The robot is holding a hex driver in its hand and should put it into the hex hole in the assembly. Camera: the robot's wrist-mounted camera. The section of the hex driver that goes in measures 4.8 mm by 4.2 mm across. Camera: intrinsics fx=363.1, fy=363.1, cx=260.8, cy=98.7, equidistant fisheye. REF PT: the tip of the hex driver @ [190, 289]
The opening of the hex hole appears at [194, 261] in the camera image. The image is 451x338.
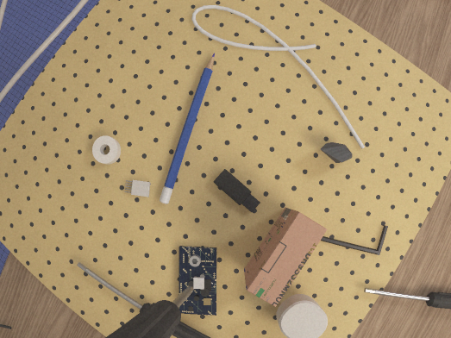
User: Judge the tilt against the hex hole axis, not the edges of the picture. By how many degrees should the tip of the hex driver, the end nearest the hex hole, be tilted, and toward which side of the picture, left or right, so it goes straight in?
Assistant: 2° to the left

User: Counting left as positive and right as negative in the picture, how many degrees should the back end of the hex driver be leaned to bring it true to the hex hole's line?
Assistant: -2°

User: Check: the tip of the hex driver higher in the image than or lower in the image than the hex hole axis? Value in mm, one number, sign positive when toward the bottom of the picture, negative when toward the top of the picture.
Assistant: 6

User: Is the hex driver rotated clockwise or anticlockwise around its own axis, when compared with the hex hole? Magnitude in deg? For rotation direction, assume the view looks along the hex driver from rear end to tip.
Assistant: Unclear from this view: probably between 35° clockwise and 10° anticlockwise. A closer look or another angle would help.

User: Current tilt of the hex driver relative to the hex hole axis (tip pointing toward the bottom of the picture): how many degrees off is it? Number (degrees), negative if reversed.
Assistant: 5

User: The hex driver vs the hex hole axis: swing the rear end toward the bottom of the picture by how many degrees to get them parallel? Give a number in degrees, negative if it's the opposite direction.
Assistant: 5
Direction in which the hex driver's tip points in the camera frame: [-0.03, 0.33, 0.94]

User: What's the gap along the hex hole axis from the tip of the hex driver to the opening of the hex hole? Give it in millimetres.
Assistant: Hard to tell when looking along the axis: roughly 52 to 86 mm. A look from the side would help.
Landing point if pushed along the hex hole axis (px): [200, 268]
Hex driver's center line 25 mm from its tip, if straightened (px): [185, 299]
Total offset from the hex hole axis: 8 mm
